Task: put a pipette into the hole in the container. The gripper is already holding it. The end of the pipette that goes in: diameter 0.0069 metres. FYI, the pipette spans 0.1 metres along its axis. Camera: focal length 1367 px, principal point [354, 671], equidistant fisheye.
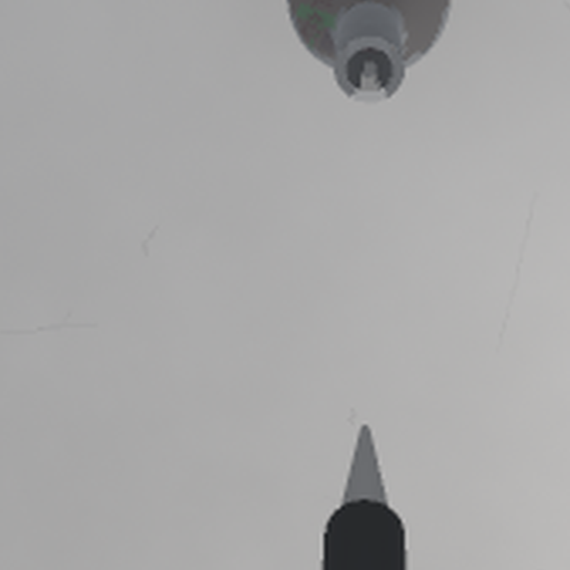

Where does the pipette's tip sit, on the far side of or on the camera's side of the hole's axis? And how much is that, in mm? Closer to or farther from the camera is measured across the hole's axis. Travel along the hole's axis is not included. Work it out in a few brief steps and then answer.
Leading end at [365, 430], hole at [369, 69]
Gap along the axis ≈ 89.8 mm
Pushed straight in, it lands at [366, 200]
Its miss has a component of 130.5 px away from the camera
Scale that way ≈ 4.91 px/mm
Offset = 130.5 / 4.91 = 26.6 mm
Answer: far side, 26.6 mm
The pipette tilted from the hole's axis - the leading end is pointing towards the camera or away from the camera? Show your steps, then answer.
If it were straight, the pipette would be seen about 30° from end-on
It's seen about 23° from end-on
Its rear end leans 30 - 23 = 7° towards the camera, so its leading end points away from the camera
Answer: away
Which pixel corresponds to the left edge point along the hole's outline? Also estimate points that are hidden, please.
[346, 69]
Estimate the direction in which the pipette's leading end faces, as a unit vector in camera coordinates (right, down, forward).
[0.01, -0.55, 0.83]
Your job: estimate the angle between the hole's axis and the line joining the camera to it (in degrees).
15°
